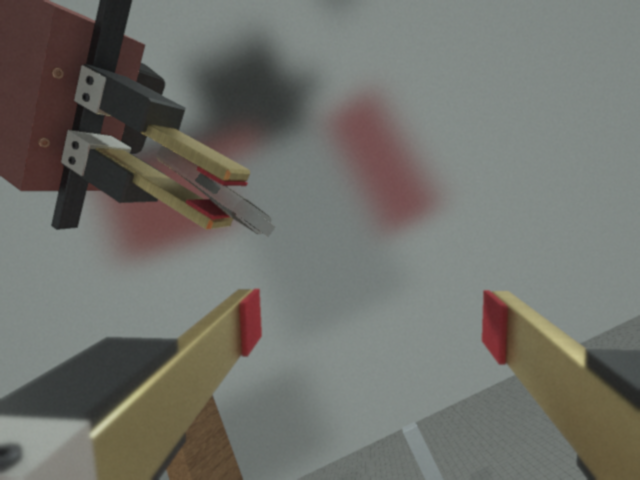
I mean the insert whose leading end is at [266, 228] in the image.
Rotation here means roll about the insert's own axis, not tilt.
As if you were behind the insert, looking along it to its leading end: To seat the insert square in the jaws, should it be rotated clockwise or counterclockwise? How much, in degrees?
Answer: 22° clockwise
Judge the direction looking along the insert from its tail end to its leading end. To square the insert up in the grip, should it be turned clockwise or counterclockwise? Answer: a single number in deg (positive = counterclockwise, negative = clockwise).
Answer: -22
